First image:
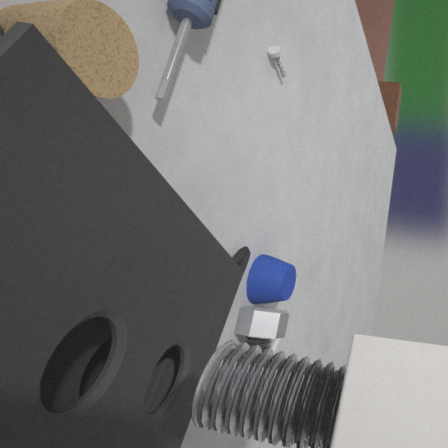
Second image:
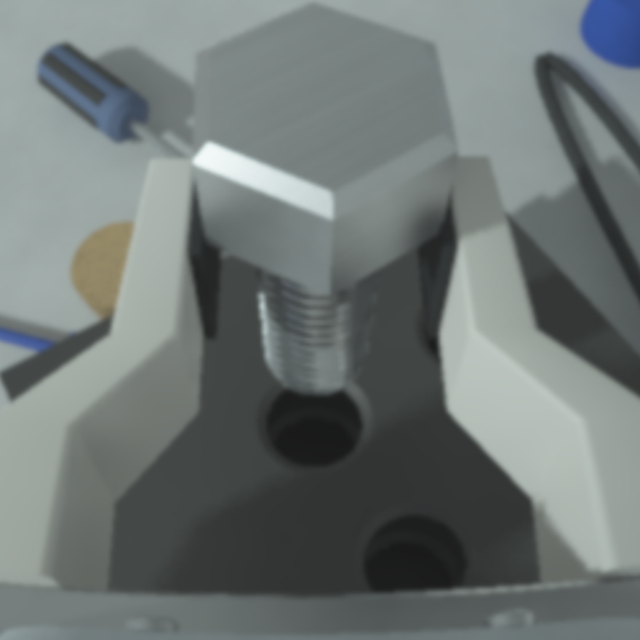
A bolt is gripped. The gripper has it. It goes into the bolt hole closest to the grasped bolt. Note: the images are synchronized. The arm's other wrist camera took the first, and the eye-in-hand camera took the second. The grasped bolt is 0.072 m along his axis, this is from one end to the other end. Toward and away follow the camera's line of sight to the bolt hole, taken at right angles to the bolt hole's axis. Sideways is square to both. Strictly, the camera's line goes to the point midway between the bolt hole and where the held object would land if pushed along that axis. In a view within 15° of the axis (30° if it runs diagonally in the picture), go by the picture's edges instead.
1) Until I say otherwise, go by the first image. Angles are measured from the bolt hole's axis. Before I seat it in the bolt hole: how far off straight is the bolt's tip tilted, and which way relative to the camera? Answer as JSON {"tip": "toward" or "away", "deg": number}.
{"tip": "away", "deg": 2}
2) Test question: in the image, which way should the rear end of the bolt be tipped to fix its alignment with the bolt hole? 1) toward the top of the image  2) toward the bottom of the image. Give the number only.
1
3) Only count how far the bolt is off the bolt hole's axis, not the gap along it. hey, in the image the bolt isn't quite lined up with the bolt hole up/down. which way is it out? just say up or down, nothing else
up
